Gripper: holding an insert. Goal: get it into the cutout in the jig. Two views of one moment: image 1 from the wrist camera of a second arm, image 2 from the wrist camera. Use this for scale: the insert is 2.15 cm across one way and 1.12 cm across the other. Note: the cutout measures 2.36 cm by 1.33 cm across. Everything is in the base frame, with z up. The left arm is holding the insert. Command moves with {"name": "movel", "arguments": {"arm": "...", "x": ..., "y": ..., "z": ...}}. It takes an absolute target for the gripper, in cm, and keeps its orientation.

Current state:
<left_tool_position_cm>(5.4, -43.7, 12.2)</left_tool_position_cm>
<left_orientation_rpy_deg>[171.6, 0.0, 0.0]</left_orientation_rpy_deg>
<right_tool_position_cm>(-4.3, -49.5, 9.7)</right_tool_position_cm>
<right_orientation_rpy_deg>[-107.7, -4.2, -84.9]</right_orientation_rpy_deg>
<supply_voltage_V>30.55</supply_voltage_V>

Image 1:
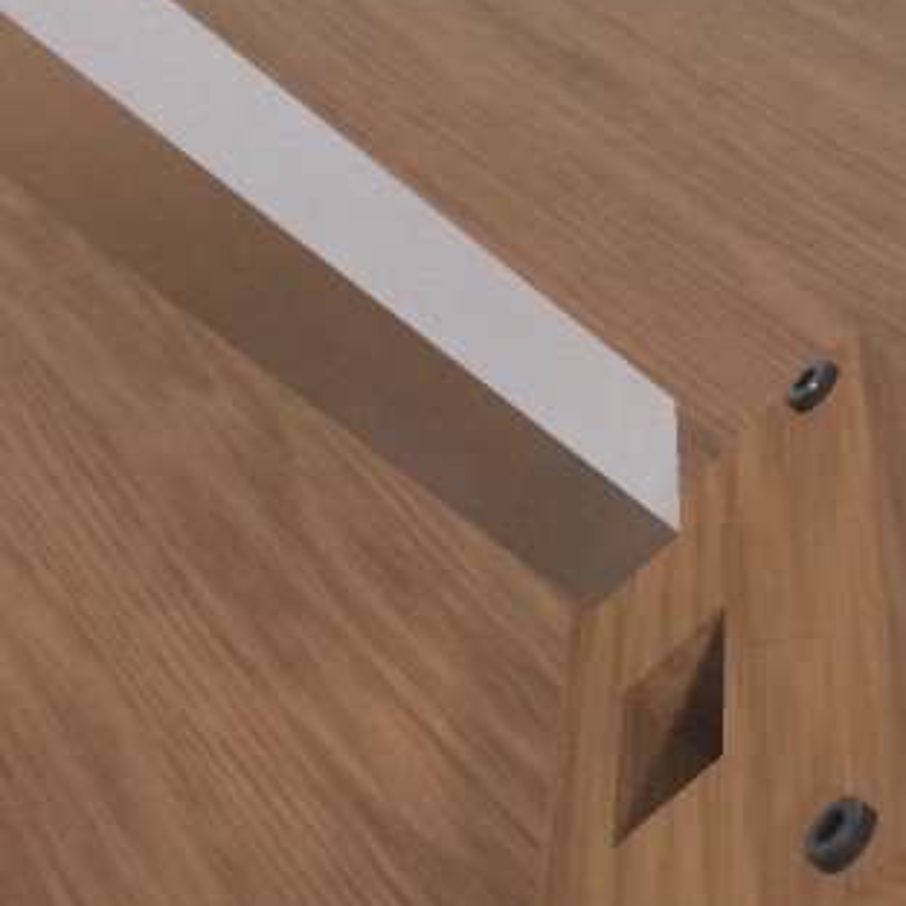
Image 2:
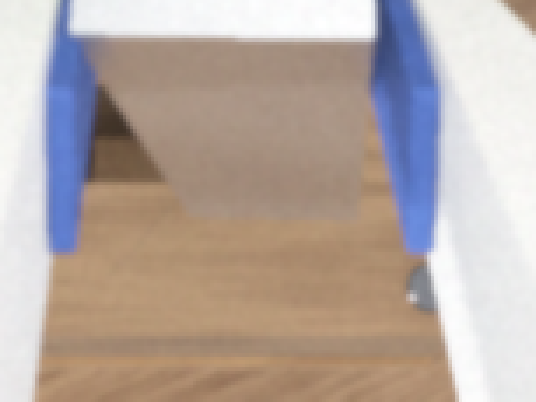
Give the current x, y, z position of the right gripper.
(-4.3, -49.5, 9.7)
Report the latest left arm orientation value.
[171.6, 0.0, 0.0]
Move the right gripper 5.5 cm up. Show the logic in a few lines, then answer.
Now at (-4.3, -49.5, 9.7)
Move by (0.0, 0.0, 5.5)
x: -4.3 + 0.0 = -4.3
y: -49.5 + 0.0 = -49.5
z: 9.7 + 5.5 = 15.2
=> {"name": "movel", "arguments": {"arm": "right", "x": -4.3, "y": -49.5, "z": 15.2}}
